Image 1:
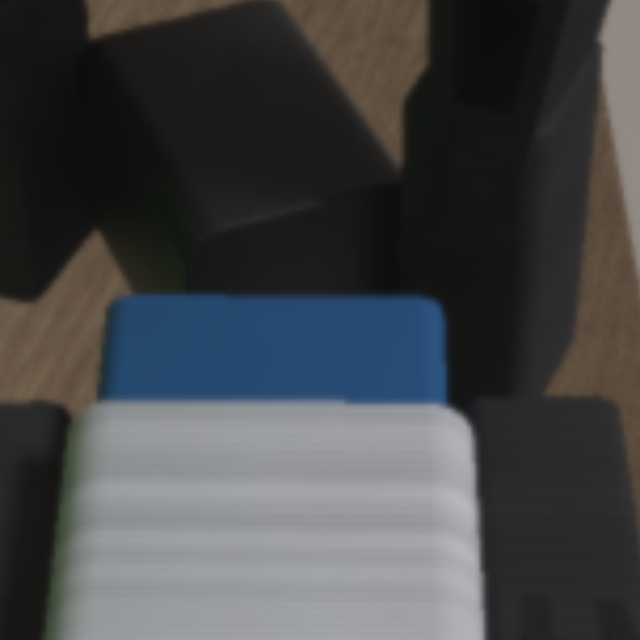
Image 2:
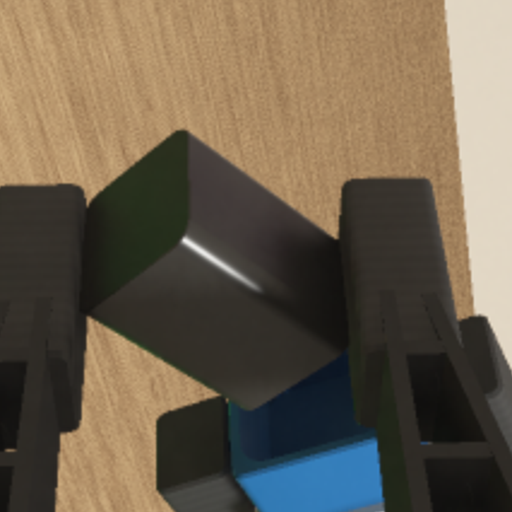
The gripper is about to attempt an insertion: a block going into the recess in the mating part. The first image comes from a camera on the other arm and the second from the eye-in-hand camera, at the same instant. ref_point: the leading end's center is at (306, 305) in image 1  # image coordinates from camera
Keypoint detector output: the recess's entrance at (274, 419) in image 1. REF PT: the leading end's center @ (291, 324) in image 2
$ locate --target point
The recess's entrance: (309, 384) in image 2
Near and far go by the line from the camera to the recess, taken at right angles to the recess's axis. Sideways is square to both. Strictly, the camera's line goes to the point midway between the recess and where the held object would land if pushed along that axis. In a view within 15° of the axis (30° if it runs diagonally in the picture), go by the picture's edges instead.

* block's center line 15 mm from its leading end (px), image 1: (232, 187)
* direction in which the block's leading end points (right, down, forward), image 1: [0.35, 0.68, -0.64]
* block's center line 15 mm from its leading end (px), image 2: (200, 264)
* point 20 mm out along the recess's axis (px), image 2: (249, 283)
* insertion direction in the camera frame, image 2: [0.39, 0.63, 0.67]
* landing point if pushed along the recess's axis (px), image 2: (325, 382)
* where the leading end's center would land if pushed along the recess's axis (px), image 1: (304, 414)

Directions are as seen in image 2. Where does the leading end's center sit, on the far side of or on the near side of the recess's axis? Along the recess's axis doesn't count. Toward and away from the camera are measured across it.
near side

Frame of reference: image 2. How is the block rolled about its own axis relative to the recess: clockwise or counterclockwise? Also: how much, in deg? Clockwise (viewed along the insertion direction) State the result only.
1° clockwise

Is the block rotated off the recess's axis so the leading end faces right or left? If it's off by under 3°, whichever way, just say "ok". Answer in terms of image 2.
right

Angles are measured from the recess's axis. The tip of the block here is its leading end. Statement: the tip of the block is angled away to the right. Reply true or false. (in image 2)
true

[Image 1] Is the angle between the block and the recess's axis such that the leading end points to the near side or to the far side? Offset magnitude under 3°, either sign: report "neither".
neither

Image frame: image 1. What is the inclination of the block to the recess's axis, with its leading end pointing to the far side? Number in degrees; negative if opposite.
0
